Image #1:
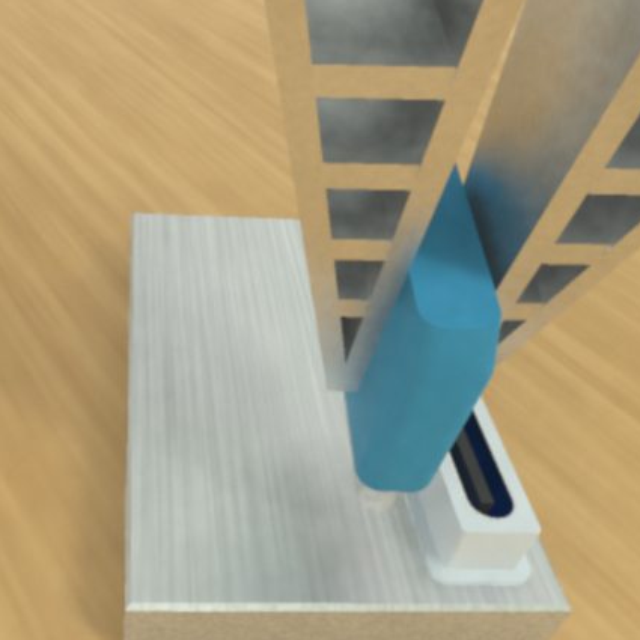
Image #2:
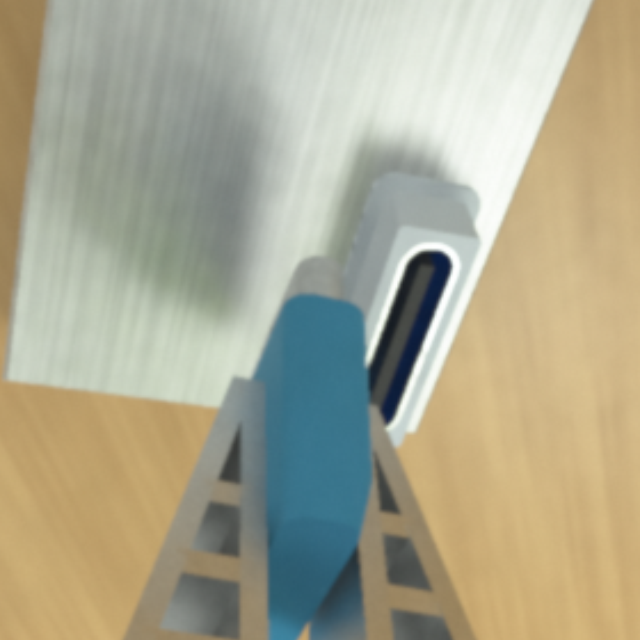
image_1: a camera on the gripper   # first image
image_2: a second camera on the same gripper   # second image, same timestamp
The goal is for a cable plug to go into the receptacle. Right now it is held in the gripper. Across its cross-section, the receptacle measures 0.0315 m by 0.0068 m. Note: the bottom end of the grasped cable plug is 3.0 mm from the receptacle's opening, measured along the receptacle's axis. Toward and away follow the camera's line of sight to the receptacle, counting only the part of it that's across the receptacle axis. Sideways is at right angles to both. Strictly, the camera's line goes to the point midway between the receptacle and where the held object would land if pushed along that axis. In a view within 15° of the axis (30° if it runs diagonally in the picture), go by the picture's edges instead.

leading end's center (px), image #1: (366,419)
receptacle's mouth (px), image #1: (463,435)
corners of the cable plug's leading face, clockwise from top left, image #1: (335,340), (373,340), (402,511), (357,510)
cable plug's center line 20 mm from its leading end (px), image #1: (397,336)
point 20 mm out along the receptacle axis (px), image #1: (509,337)
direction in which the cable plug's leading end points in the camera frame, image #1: [-0.01, 0.60, 0.80]
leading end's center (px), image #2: (289,340)
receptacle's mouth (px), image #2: (400,345)
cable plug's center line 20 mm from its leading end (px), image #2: (288,458)
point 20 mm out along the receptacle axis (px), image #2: (427,440)
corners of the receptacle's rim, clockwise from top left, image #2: (411,245), (460,253), (390,433), (345,427)
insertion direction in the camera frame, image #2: [-0.11, -0.65, 0.75]
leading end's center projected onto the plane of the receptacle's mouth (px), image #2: (287,327)
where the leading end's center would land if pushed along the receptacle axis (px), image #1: (361,432)
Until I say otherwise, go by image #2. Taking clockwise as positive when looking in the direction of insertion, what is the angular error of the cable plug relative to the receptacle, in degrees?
3°
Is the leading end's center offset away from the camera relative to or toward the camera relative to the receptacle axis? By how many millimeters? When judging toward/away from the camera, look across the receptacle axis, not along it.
7 mm toward
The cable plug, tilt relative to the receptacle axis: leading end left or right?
right
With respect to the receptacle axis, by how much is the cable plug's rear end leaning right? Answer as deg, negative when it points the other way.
-8
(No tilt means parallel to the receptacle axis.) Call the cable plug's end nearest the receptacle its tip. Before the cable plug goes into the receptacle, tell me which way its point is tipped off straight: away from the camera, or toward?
Toward
